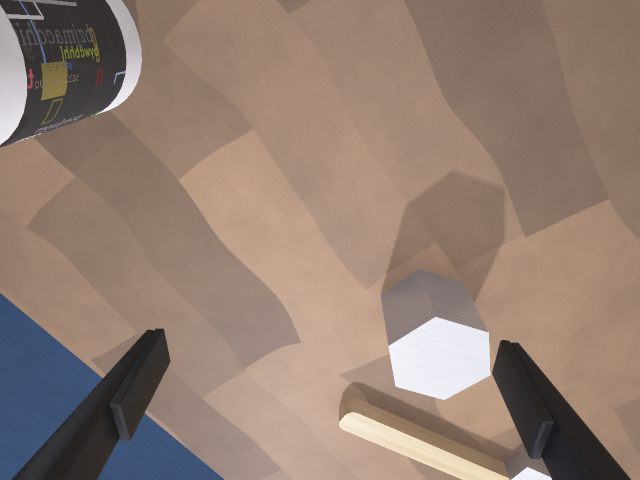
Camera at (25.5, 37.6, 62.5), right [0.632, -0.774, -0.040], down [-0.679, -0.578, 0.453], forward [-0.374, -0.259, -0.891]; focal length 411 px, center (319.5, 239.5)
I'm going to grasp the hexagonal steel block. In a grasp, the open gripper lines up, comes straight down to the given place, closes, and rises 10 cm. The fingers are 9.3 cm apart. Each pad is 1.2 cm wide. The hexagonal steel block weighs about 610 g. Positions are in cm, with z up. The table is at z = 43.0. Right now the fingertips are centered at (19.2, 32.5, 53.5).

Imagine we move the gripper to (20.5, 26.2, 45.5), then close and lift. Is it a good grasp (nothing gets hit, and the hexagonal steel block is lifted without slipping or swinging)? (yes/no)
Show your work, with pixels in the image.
Open fingertips: (352, 285) and (546, 291)
Their height above the table: 2.5 cm
Way in: clear.
The fingers overlap it by 1.7 cm from their tips.
They only catch its edge, so the first finger pushes it aside.
Answer: no

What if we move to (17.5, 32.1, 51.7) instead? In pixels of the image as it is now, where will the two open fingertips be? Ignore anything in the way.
(174, 344) and (446, 354)

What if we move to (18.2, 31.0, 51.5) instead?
(211, 346) and (481, 355)

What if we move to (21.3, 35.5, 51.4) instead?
(140, 204) and (457, 212)

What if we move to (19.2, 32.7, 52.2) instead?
(178, 315) and (477, 325)
